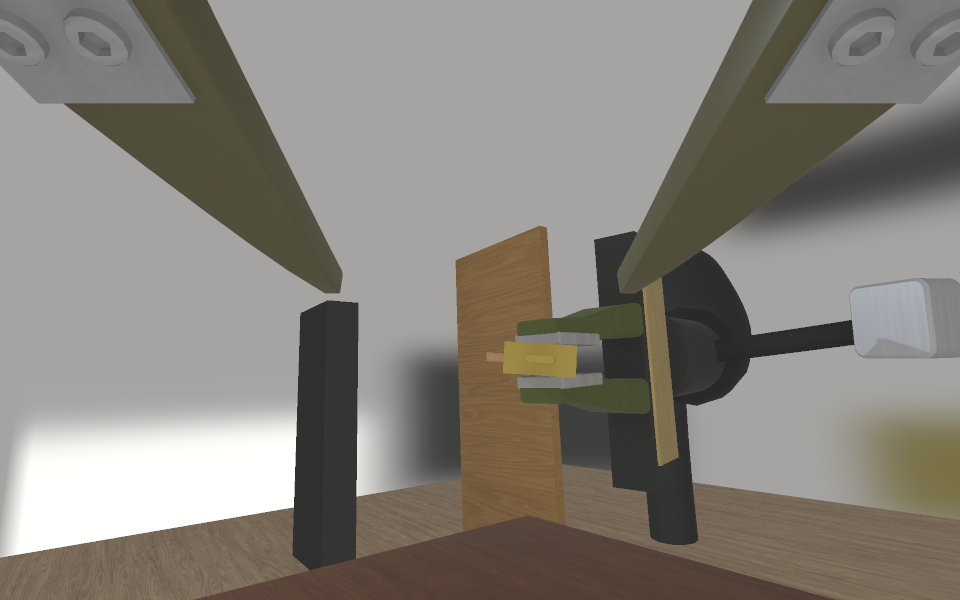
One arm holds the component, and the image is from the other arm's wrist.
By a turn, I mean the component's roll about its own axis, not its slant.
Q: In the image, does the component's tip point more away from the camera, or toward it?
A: toward
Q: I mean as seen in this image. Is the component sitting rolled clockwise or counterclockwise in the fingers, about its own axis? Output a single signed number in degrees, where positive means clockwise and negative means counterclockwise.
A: 6.1
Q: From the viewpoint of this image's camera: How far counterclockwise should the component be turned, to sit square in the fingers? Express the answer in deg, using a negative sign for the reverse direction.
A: 6.1
